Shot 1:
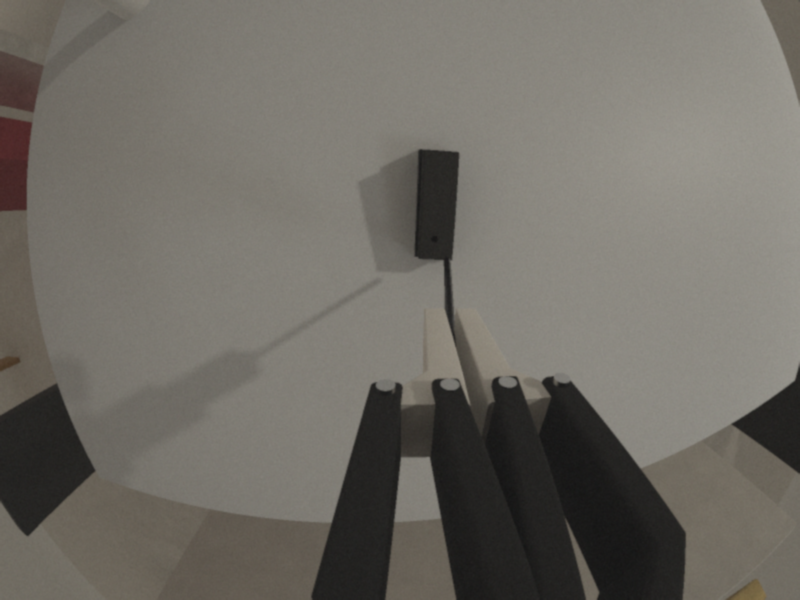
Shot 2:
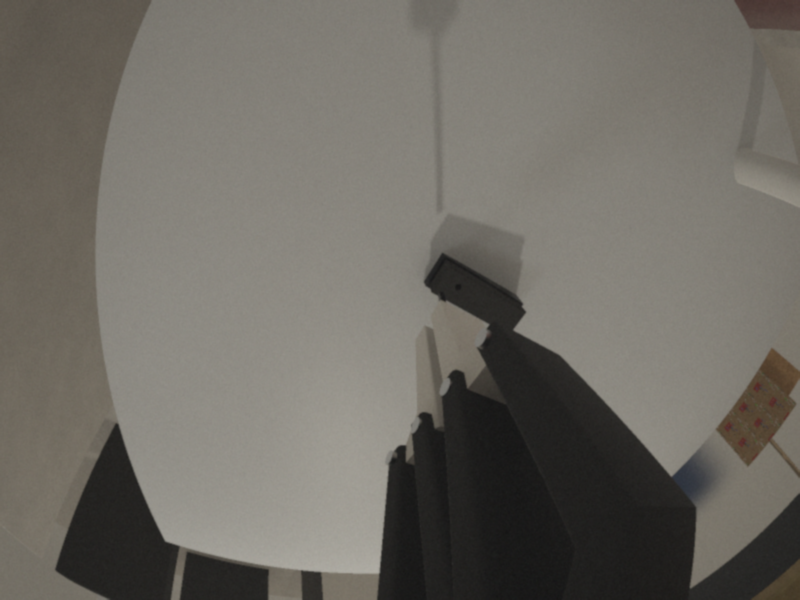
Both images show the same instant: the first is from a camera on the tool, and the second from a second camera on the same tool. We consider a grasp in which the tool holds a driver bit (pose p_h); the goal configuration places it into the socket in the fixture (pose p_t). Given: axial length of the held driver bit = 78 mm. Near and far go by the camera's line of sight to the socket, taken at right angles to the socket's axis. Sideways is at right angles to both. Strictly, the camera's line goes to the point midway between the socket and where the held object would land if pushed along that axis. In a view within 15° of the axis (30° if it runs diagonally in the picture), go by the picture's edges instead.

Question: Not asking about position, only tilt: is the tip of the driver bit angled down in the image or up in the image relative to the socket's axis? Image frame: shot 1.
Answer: up
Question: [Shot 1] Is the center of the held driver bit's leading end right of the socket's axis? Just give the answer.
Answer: yes
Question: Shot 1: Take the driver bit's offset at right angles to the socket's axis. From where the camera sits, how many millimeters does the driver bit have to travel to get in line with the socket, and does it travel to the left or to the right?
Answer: 6.6 mm, to the left
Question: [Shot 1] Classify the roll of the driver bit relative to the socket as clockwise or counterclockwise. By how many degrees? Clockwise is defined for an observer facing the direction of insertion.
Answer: Hard to tell from this view: somewhere between 29° clockwise and 6° counterclockwise. A closer look or another angle would help.
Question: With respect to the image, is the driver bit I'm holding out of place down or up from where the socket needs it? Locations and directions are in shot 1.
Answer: down
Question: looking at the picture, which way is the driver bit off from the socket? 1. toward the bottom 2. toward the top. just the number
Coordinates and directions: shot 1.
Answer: 1
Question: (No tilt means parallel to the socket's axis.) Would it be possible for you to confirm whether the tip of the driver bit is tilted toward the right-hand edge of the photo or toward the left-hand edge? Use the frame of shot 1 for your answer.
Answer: It is tilted toward the right-hand edge.
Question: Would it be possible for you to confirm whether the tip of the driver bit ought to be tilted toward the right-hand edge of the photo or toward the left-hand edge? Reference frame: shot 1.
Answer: It ought to be tilted toward the left-hand edge.
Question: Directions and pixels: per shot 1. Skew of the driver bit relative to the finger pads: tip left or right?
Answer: right
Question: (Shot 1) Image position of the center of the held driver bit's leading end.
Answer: [447, 260]
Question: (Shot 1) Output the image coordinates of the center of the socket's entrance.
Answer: [434, 239]
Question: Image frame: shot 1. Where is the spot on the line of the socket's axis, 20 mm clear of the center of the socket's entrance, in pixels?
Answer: [438, 246]
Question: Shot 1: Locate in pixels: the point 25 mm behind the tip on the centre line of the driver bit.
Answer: [448, 280]
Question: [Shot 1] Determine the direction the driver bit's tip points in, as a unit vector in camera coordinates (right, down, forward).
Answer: [0.10, -0.51, 0.86]
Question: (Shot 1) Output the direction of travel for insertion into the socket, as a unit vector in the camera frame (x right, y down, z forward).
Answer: [0.00, -0.36, 0.93]
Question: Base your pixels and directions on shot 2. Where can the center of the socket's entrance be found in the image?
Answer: [458, 287]
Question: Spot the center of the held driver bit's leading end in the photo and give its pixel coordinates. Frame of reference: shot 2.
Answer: [441, 294]
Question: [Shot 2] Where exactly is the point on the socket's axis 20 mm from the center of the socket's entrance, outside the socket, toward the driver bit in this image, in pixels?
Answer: [464, 299]
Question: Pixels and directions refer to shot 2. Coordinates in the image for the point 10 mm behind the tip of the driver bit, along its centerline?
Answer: [441, 298]
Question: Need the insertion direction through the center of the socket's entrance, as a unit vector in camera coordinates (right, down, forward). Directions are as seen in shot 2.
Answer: [-0.02, -0.38, 0.92]
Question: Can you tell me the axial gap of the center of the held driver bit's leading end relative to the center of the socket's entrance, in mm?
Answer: 9.7 mm
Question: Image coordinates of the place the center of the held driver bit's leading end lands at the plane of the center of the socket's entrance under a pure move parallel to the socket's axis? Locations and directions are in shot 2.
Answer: [439, 288]
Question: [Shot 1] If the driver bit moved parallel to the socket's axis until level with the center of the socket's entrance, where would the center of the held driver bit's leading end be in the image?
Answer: [444, 256]
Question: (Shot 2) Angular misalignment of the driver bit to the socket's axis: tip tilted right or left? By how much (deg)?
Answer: right, 1°
